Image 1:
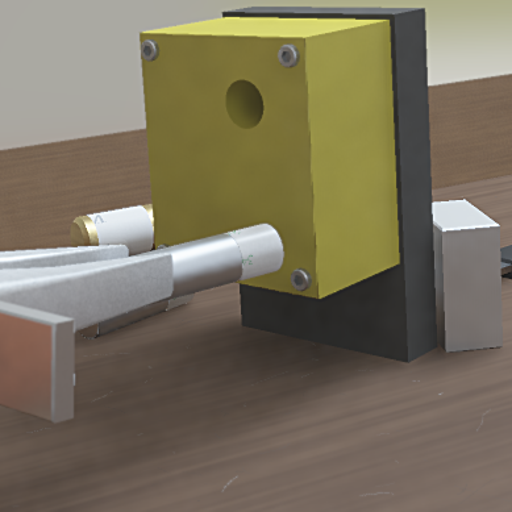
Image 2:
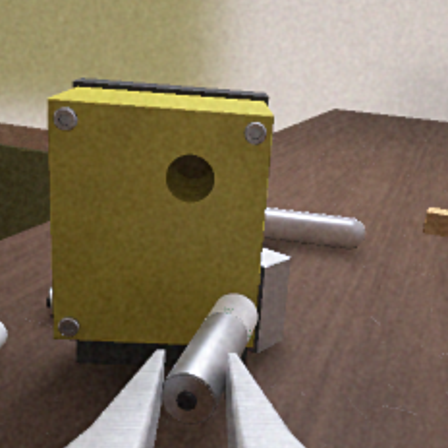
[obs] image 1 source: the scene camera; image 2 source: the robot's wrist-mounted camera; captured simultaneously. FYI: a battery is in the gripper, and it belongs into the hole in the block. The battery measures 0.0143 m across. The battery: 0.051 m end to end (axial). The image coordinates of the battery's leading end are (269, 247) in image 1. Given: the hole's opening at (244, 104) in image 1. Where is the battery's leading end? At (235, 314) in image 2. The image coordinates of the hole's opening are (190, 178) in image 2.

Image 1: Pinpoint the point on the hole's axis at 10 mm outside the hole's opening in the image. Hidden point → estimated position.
(222, 109)
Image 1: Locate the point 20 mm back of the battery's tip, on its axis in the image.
(213, 261)
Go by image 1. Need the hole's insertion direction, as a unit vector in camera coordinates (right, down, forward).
[0.67, -0.18, 0.72]
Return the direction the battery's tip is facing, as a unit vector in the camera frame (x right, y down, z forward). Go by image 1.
[0.84, -0.16, 0.51]
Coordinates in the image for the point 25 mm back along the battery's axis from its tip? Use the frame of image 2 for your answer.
(214, 351)
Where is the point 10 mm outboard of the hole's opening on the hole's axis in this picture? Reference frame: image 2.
(189, 186)
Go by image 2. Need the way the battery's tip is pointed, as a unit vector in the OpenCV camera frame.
[0.20, -0.32, 0.93]
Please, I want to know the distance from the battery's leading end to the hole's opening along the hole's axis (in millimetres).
12
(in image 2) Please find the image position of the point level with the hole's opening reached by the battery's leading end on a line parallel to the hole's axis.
(234, 299)
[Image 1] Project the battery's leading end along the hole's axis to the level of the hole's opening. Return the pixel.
(294, 237)
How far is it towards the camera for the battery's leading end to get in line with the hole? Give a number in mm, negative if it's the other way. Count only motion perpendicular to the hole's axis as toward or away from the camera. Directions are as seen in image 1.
-3
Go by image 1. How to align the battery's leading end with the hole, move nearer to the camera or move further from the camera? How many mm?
3 mm further
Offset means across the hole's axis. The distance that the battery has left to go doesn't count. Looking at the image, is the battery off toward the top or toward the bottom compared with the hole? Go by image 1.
It's off toward the bottom of the image.
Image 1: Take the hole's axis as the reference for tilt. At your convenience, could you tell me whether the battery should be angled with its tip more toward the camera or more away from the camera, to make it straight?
Away
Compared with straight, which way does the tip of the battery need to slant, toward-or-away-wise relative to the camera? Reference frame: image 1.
Away from the camera
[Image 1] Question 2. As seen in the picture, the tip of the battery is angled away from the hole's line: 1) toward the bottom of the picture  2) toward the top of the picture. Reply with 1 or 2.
1
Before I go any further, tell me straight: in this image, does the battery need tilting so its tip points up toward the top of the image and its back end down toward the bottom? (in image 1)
Yes
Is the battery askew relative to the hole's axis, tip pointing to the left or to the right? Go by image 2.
right
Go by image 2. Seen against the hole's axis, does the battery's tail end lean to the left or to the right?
left
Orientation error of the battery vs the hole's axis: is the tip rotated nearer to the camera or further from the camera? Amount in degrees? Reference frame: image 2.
0°
